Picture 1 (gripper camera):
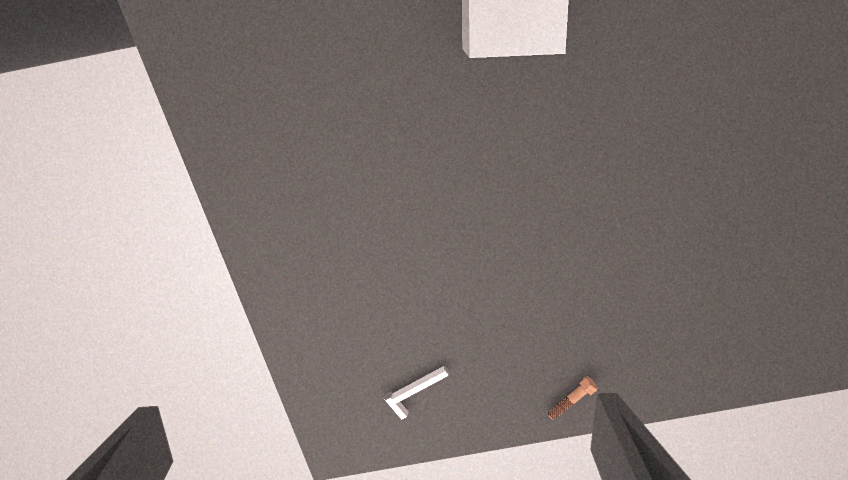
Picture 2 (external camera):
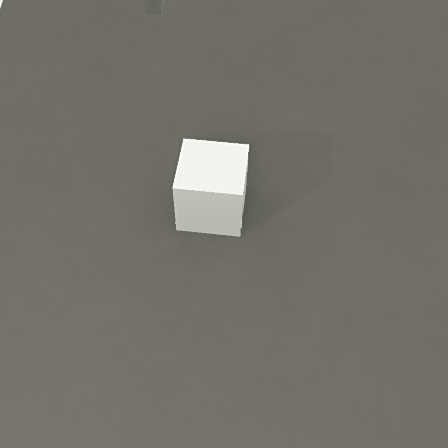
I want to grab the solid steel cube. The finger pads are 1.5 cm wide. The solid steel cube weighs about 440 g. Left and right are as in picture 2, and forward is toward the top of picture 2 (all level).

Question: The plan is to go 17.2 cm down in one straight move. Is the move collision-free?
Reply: Yes
